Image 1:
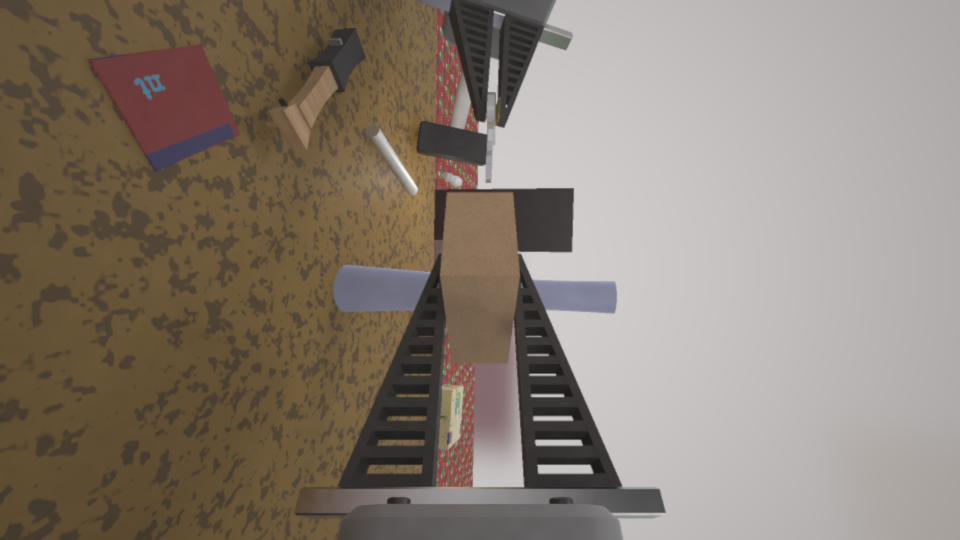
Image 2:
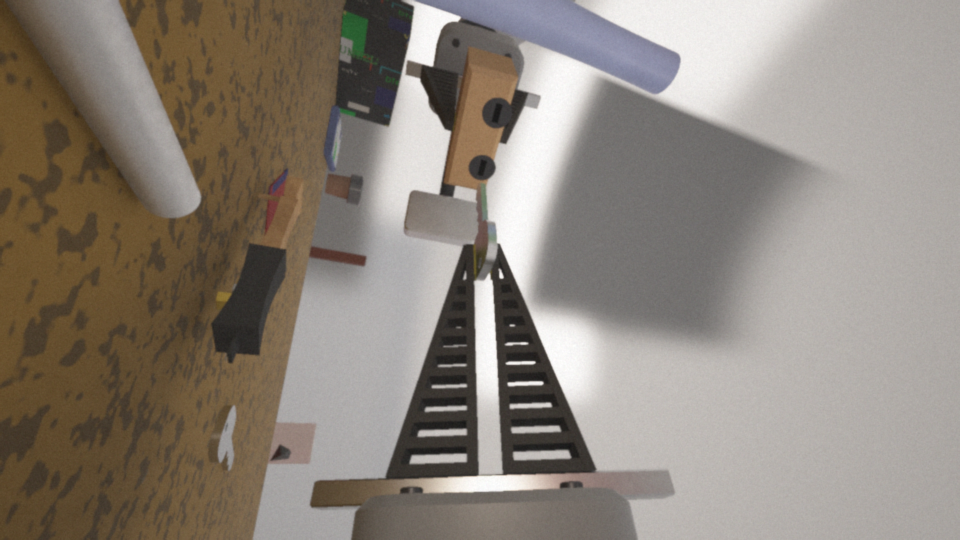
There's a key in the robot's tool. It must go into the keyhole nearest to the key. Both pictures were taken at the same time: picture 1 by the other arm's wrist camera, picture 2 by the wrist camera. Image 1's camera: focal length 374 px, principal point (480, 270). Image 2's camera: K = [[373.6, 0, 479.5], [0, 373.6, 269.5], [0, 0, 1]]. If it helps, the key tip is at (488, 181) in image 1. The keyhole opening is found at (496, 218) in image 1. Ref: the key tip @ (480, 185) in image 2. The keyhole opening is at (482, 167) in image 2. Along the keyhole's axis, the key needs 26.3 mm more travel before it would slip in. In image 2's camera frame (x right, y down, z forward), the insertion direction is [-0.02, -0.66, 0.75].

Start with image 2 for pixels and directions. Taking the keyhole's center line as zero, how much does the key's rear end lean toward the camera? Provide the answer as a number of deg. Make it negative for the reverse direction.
-10
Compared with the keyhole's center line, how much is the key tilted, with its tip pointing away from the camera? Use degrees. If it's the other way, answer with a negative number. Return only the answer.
-10
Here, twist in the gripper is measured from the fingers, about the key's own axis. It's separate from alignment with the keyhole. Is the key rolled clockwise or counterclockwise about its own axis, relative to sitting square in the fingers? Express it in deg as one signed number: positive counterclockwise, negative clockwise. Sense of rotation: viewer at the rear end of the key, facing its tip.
-19
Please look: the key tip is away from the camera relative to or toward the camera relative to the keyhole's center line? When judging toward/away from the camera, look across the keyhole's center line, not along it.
Toward
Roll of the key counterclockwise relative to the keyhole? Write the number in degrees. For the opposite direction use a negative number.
-3
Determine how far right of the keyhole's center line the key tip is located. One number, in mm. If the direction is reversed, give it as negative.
-1.4
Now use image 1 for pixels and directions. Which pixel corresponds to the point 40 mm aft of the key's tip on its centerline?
(491, 117)
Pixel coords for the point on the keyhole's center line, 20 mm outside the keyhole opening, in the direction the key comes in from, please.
(494, 184)
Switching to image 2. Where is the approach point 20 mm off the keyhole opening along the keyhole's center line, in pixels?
(483, 187)
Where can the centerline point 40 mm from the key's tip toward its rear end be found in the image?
(483, 252)
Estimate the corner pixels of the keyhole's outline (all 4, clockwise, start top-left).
(481, 159), (487, 160), (482, 176), (477, 174)
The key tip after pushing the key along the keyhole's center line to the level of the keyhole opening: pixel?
(479, 160)
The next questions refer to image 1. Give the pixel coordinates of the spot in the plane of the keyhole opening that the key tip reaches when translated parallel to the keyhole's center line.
(489, 224)
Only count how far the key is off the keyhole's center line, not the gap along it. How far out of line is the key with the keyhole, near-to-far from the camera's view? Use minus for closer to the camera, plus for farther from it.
+3.4 mm
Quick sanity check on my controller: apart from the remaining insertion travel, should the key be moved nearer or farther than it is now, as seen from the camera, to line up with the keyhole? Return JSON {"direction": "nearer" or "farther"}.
{"direction": "nearer"}
